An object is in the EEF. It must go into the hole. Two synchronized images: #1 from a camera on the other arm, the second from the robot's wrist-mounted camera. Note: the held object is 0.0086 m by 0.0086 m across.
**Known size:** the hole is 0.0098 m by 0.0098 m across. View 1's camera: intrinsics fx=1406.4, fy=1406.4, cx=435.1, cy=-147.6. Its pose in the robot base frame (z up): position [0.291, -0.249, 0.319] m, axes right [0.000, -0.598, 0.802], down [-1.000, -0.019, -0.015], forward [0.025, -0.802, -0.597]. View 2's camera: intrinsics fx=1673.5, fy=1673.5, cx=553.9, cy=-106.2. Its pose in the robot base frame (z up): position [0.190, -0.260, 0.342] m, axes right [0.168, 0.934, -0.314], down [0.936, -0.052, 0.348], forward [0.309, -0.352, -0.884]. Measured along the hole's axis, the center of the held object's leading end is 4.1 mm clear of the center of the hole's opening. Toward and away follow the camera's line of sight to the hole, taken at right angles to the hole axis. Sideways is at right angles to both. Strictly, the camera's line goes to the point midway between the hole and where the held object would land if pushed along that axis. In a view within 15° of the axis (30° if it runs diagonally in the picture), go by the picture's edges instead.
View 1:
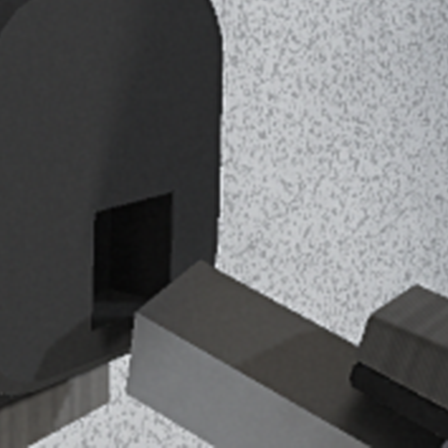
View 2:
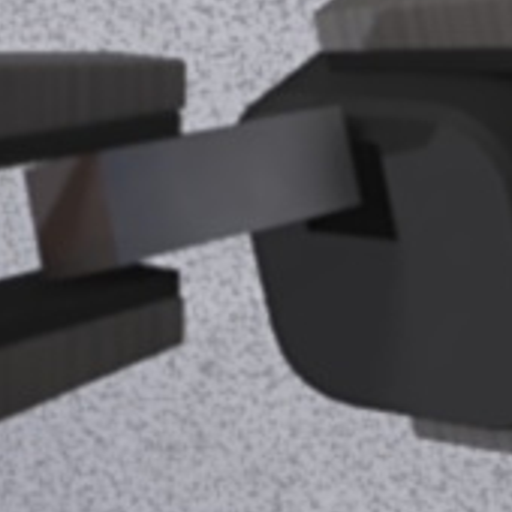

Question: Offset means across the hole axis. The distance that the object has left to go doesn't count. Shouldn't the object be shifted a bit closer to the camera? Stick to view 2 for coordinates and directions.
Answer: No
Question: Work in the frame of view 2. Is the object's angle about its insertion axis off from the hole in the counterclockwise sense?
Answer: Yes.
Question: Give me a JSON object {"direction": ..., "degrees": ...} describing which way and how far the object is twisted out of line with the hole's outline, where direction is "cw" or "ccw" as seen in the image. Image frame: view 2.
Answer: {"direction": "ccw", "degrees": 17}
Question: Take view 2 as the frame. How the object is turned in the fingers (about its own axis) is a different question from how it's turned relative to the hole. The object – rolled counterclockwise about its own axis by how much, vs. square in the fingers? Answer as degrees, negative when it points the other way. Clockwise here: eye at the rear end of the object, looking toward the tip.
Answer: 16
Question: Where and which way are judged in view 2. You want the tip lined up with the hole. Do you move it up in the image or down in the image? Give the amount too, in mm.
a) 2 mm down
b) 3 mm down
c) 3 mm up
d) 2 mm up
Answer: b
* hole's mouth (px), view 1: [134, 259]
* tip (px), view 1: [163, 325]
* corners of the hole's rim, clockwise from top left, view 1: [95, 212], [172, 192], [170, 302], [92, 330]
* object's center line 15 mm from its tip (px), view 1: [309, 409]
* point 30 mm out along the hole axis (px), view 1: [430, 316]
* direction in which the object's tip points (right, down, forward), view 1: [-0.87, -0.33, 0.38]
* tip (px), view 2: [313, 162]
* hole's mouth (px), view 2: [341, 188]
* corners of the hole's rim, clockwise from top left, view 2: [286, 135], [378, 143], [397, 241], [307, 231]
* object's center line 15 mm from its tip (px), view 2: [187, 190]
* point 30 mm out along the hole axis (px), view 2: [132, 381]
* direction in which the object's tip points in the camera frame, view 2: [0.55, -0.01, 0.84]
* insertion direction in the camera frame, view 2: [0.42, -0.34, 0.84]
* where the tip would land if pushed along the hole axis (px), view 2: [338, 141]
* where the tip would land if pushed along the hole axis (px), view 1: [126, 317]
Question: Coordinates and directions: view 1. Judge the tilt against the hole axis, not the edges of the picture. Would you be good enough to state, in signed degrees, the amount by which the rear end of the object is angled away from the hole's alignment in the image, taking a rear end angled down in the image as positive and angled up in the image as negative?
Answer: +15°
